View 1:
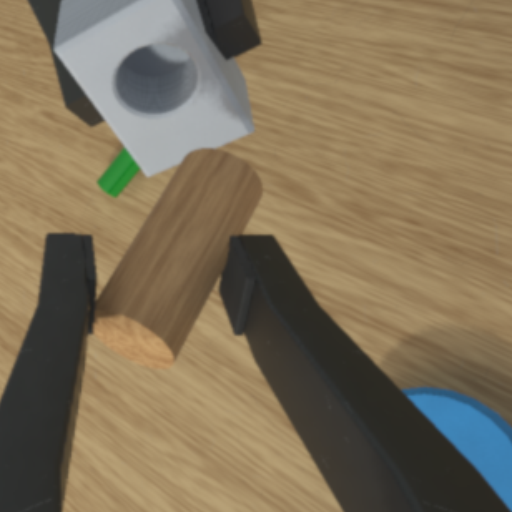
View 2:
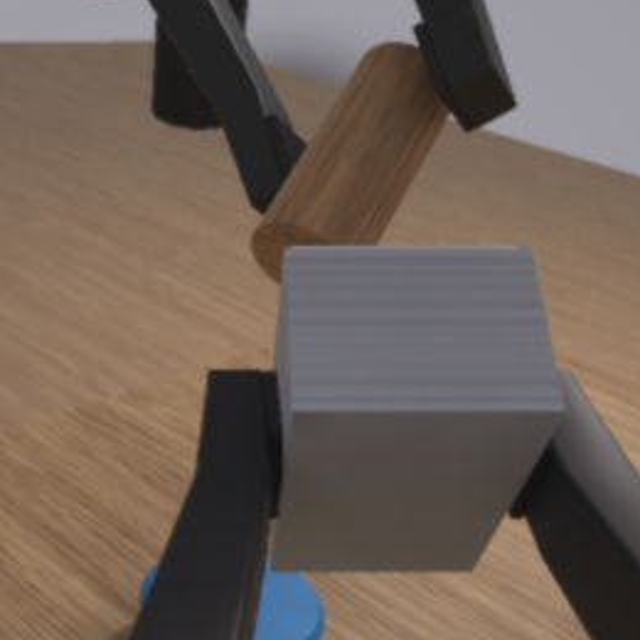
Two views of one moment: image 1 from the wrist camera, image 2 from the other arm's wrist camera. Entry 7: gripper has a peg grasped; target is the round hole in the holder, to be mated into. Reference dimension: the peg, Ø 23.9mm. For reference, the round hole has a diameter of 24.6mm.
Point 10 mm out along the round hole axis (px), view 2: (368, 289)
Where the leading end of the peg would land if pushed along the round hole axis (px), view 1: (212, 112)
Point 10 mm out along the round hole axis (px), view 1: (156, 101)
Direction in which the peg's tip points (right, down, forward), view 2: [-0.47, 0.80, -0.37]
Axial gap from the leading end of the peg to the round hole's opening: 31.6 mm

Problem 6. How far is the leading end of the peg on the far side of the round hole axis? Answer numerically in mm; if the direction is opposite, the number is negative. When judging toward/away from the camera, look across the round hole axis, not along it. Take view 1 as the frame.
13.2

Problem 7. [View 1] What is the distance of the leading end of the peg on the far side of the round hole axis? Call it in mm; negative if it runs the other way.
13.2
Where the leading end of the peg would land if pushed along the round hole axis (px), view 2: (309, 390)
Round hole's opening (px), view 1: (156, 82)
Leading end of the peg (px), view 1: (221, 179)

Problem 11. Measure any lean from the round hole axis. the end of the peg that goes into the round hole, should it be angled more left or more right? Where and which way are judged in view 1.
left

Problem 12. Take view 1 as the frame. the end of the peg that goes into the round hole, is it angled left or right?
right
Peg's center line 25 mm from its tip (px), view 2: (351, 179)
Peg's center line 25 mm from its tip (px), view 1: (182, 246)
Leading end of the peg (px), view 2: (301, 263)
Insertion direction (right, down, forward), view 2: [0.00, 0.86, -0.51]
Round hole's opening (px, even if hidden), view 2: (373, 333)

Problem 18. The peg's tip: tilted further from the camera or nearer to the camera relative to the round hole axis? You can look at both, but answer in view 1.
Nearer

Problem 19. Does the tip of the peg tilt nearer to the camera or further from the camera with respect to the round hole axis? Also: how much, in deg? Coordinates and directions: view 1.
7 degrees nearer

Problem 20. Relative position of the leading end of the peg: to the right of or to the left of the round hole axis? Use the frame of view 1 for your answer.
Right

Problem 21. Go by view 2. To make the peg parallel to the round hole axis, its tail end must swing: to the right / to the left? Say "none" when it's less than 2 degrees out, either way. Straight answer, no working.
Left

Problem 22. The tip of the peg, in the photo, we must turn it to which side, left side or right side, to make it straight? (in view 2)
right
